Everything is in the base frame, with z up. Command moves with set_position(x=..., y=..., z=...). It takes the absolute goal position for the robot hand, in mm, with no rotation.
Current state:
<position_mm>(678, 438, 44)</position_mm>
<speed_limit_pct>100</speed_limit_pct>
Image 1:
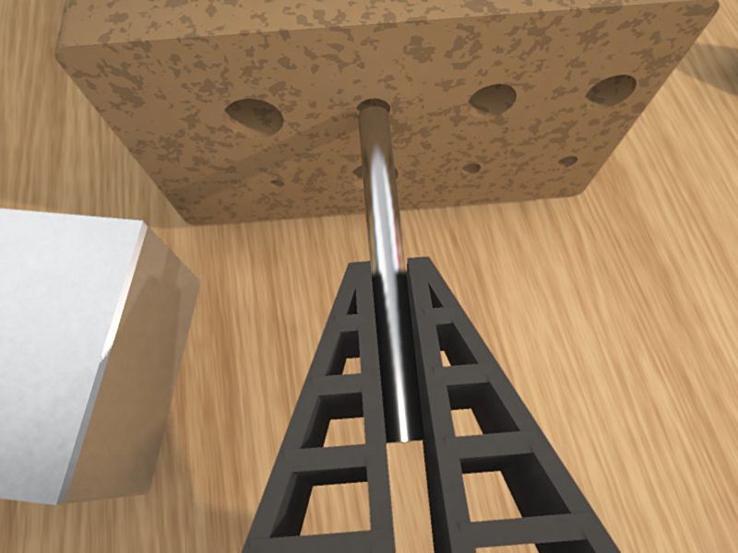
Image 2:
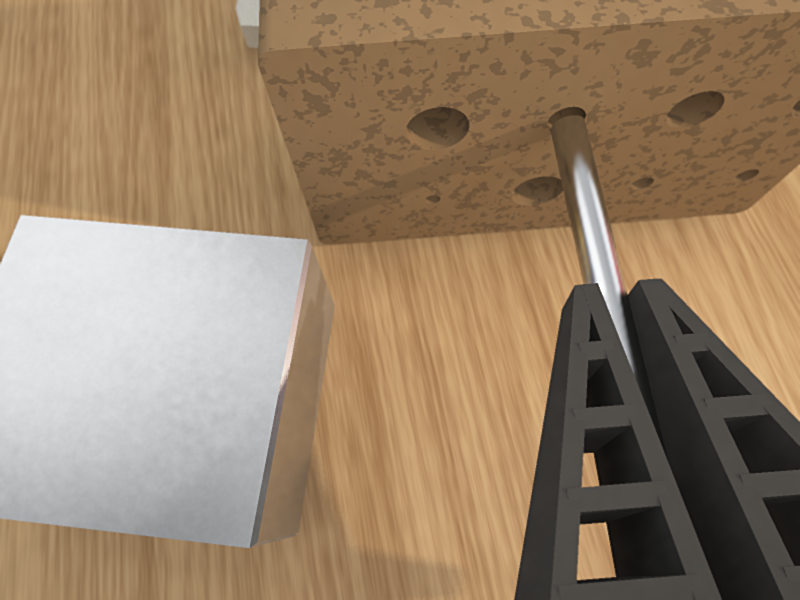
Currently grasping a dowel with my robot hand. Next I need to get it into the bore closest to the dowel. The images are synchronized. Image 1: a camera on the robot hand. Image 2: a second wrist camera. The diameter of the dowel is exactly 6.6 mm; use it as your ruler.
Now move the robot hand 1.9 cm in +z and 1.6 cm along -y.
set_position(x=678, y=422, z=63)
